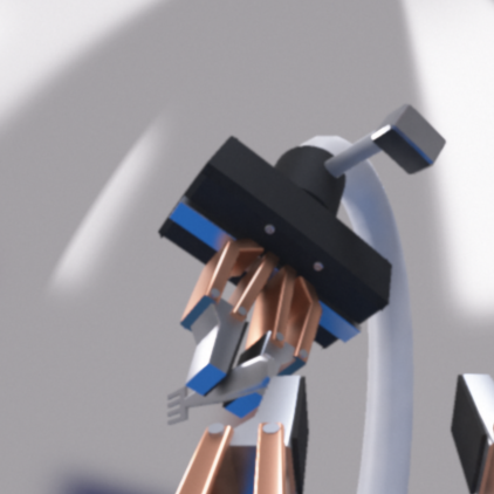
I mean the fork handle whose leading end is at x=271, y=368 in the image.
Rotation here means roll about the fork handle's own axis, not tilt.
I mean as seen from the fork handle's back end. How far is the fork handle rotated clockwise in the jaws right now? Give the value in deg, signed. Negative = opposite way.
28
